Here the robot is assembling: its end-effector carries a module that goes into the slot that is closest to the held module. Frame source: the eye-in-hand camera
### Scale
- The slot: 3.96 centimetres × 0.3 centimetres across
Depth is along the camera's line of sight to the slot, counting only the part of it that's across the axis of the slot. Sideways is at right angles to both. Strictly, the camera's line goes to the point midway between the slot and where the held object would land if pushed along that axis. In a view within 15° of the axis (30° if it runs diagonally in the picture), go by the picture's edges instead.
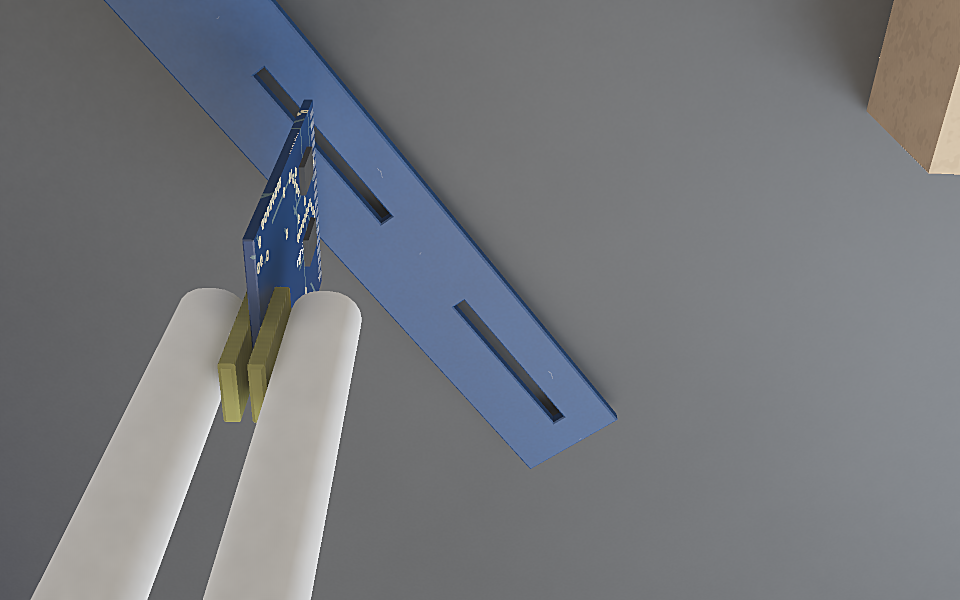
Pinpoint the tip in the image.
(313, 194)
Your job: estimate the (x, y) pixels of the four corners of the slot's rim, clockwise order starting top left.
(252, 76), (263, 67), (391, 216), (380, 224)
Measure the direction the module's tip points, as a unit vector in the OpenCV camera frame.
[-0.01, -0.50, 0.87]
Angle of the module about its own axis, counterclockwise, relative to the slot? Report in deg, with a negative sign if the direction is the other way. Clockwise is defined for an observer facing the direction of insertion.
-38
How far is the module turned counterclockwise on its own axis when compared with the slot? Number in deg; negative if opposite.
-38
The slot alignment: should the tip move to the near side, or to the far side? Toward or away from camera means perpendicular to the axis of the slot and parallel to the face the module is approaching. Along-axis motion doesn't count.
Near side
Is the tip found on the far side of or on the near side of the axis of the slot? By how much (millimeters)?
Far side, 4.8 mm
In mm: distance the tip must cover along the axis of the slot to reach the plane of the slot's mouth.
11.8 mm
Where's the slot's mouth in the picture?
(324, 149)
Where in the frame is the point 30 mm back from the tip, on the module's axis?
(289, 266)
